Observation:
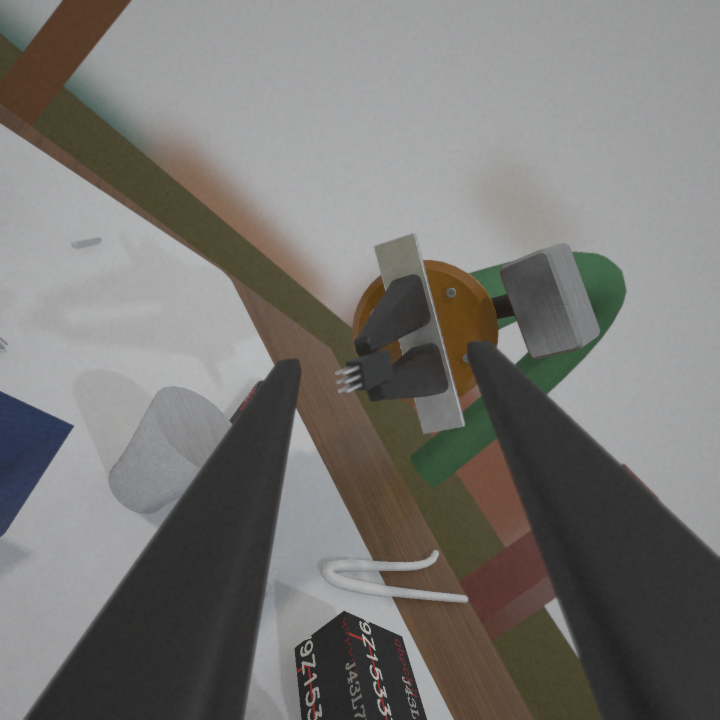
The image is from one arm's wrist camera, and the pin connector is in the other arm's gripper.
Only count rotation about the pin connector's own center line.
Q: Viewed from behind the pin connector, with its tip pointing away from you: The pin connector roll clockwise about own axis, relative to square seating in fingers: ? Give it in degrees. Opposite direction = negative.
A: -8
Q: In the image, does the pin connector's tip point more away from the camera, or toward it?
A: toward
